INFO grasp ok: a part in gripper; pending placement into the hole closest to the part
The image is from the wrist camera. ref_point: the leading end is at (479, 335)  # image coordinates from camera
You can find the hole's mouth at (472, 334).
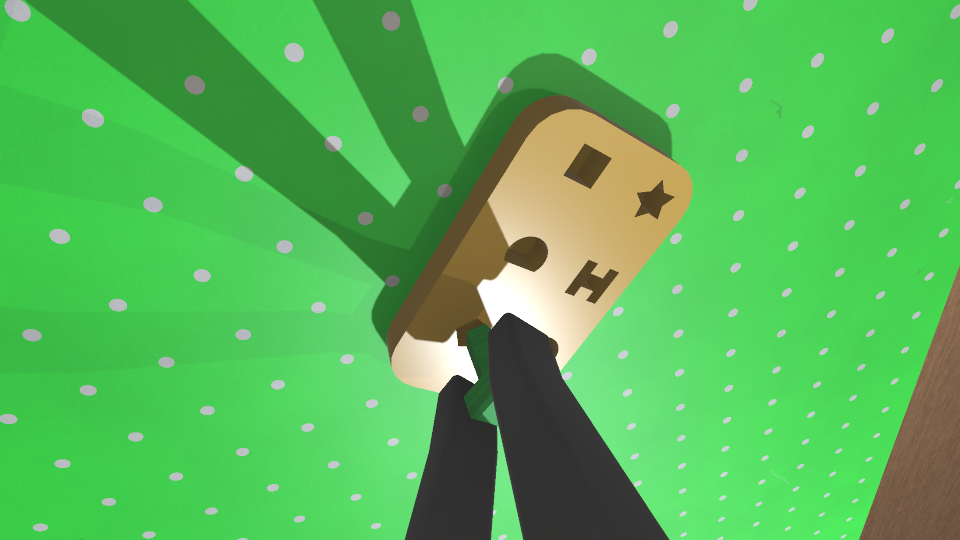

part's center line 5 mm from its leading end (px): (484, 347)
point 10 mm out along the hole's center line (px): (482, 358)
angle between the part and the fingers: 19°
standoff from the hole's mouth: 1.0 mm
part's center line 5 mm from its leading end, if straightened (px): (484, 347)
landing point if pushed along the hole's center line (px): (478, 333)
